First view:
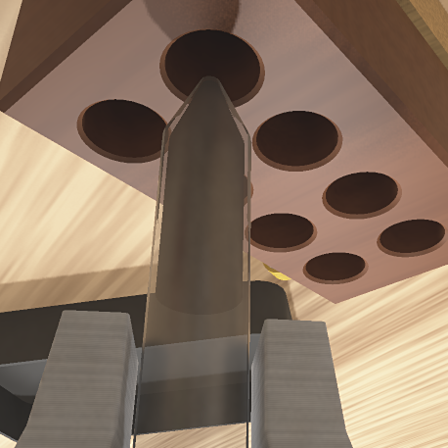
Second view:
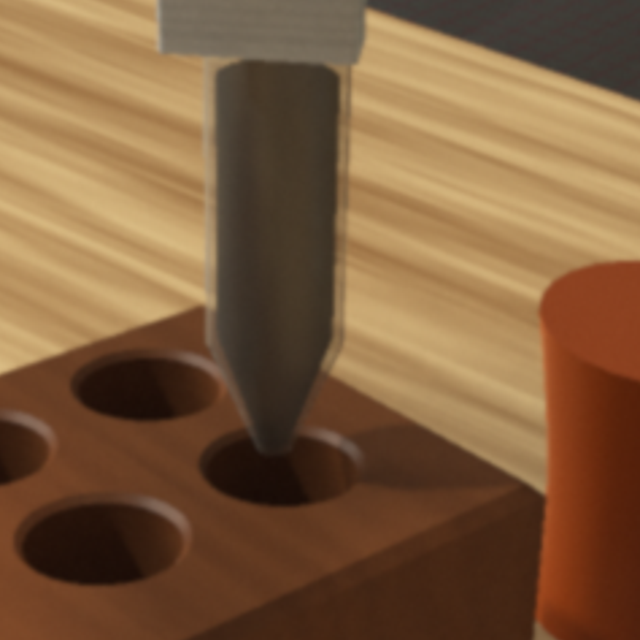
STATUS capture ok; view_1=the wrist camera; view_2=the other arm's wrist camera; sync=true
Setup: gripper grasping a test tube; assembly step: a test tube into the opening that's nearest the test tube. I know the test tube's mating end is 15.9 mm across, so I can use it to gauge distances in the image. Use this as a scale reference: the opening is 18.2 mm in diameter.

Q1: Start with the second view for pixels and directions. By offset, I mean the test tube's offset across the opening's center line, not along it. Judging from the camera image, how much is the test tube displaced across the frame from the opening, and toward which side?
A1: 1.0 mm toward the left
